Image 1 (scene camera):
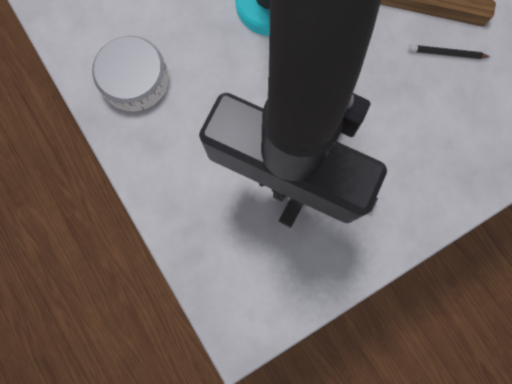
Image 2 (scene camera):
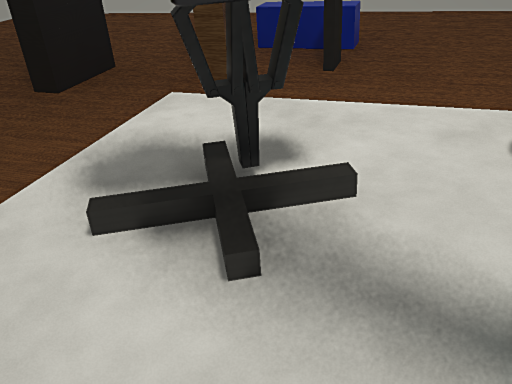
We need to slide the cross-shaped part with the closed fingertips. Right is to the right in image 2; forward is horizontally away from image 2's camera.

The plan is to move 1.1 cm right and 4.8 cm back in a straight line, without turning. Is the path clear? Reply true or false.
false
